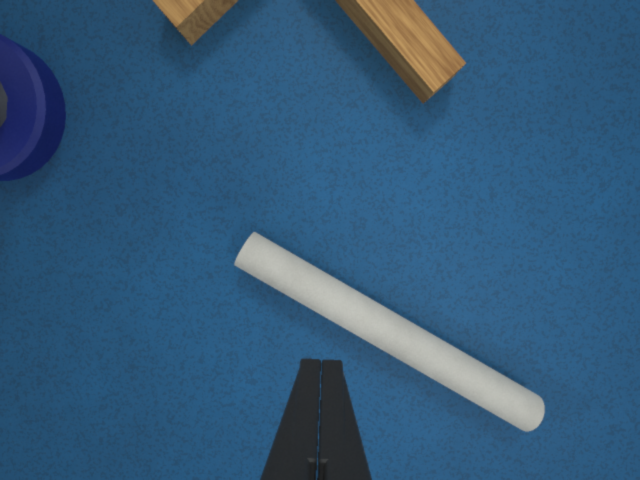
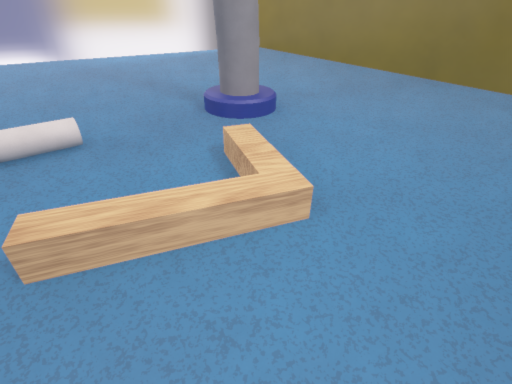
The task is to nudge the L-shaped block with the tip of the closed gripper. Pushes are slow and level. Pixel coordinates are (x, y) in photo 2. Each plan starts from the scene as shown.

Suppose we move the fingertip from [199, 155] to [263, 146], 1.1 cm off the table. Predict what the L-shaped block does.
It slides, and turns clockwise by about 20° (seen from above).

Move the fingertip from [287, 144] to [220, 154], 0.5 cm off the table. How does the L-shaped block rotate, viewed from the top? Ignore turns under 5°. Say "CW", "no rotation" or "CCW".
CCW

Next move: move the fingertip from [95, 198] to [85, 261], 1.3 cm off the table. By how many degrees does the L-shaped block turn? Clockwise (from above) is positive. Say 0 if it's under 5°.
-22
